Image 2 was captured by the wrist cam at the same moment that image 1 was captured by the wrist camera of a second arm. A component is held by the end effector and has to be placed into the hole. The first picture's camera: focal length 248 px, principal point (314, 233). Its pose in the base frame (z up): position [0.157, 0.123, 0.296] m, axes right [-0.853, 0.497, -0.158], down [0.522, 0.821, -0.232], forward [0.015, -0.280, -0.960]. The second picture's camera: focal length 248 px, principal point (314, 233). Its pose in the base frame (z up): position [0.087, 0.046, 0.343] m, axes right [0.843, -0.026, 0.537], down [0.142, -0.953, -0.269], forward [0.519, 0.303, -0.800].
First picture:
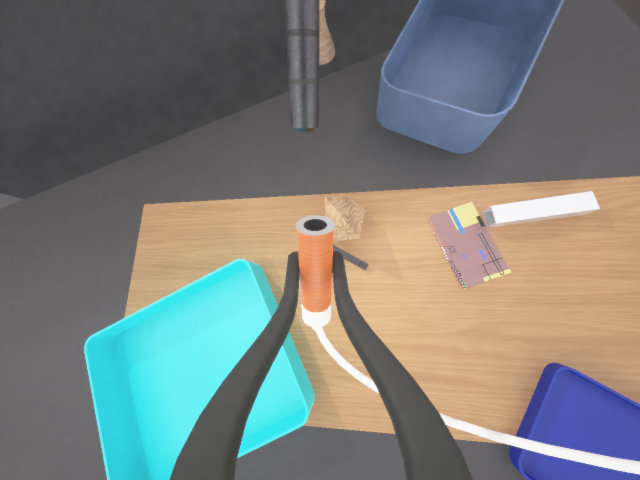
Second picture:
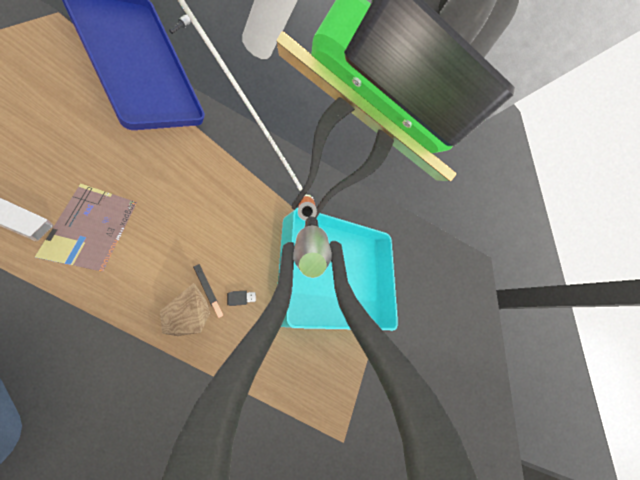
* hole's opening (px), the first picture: (315, 224)
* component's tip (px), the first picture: (305, 130)
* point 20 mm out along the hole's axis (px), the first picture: (314, 153)
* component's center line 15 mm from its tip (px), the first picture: (303, 48)
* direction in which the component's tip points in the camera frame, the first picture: [0.01, 0.85, 0.53]
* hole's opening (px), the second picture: (307, 211)
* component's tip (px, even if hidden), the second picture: (311, 222)
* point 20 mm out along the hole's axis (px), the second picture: (307, 218)
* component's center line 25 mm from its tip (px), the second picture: (312, 237)
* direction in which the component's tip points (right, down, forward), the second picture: [-0.02, -0.28, 0.96]
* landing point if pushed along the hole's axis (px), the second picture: (310, 212)
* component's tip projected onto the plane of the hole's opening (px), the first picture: (308, 225)
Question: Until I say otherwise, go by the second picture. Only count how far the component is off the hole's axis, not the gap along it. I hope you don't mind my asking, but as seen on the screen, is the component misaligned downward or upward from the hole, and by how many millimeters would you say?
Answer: Downward, 0.8 mm
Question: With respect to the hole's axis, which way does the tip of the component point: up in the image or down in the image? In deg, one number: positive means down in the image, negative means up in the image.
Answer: -1
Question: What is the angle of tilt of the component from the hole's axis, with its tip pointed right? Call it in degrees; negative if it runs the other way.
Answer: 1
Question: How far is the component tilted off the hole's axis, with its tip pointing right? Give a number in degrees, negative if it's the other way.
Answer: 1
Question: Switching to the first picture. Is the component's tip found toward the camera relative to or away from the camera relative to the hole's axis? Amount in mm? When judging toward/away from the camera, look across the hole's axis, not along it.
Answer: 0.4 mm toward
